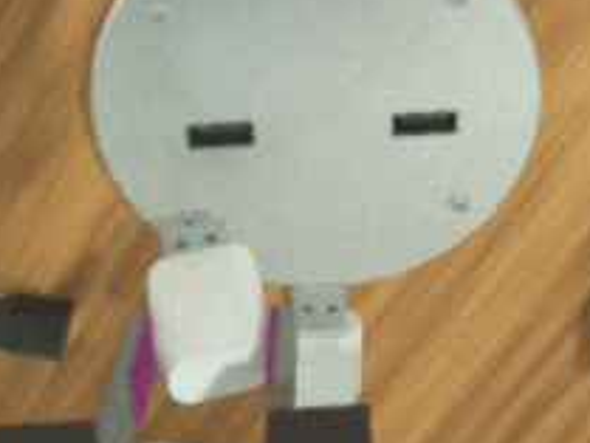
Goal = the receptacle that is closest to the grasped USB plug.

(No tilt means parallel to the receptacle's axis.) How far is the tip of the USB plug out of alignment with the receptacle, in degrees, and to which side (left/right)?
12 degrees, left
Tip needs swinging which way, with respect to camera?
Toward the camera.
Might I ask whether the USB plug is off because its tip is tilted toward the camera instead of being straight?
No
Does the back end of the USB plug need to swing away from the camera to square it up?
Yes
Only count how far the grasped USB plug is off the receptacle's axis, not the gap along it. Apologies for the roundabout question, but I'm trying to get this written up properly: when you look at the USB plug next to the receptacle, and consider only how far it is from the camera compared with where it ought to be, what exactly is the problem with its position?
It's too far from the camera
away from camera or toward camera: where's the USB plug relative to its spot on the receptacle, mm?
away from camera, 13.5 mm
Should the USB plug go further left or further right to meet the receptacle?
right
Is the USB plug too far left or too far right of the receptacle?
left
